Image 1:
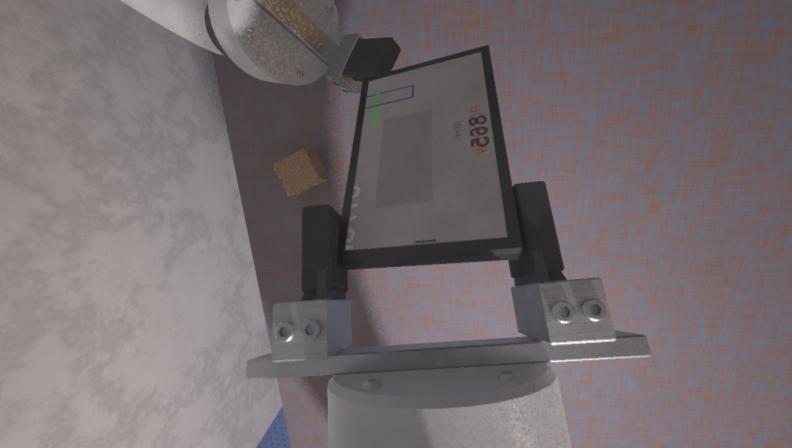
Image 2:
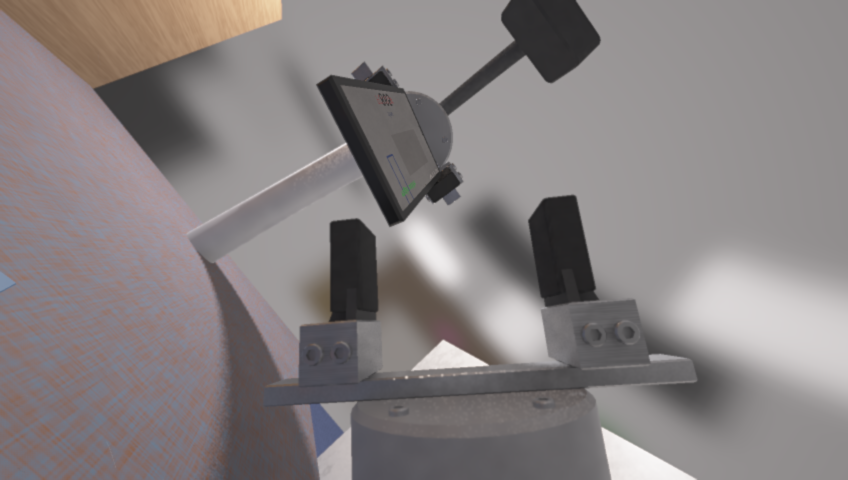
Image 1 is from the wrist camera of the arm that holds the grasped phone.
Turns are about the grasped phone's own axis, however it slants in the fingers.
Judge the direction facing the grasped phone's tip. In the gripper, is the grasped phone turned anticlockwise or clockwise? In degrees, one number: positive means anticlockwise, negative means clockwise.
-11
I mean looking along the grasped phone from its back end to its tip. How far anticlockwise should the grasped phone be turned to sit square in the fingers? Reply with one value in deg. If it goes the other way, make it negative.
-11
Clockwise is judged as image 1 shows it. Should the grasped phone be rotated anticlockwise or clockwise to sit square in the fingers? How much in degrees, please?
11 degrees clockwise
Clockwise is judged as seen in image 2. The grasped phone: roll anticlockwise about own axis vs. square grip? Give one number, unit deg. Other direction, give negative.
-11
